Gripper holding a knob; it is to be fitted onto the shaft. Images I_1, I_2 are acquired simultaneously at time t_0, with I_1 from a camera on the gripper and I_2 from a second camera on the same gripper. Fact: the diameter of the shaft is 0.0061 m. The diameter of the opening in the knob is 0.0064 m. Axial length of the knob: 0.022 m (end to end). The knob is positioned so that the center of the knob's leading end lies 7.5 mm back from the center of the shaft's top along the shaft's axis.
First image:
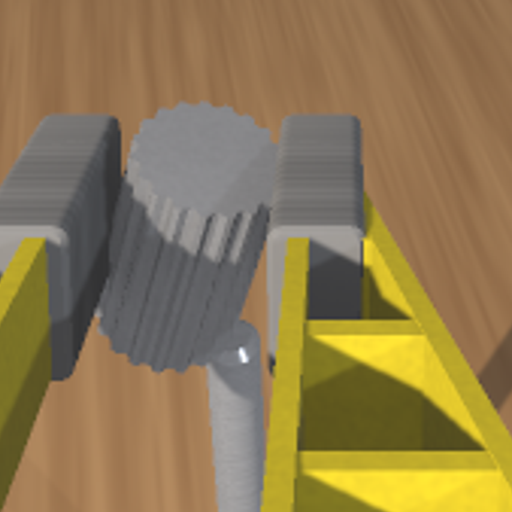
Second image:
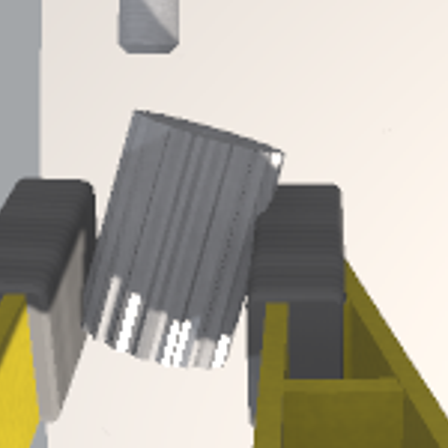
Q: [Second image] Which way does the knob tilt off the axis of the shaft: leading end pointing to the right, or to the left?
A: right
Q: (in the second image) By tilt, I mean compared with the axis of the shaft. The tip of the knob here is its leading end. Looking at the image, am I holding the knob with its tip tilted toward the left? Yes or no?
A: No
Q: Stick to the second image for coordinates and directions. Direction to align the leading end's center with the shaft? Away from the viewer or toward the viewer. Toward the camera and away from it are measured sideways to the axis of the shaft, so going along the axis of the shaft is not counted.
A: away
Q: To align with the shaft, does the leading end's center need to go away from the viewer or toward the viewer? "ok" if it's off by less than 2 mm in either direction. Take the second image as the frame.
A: away
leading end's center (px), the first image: (165, 308)
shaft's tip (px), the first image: (232, 335)
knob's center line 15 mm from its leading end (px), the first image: (196, 205)
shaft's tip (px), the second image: (148, 53)
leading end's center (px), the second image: (209, 132)
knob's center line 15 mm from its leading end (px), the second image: (168, 278)
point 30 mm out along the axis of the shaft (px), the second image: (150, 349)
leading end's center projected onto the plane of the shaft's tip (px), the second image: (209, 54)
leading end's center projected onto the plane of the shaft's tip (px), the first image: (170, 358)
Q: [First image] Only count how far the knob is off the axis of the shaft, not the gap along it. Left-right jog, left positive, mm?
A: -6.8 mm
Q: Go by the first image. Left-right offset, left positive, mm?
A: 6.8 mm
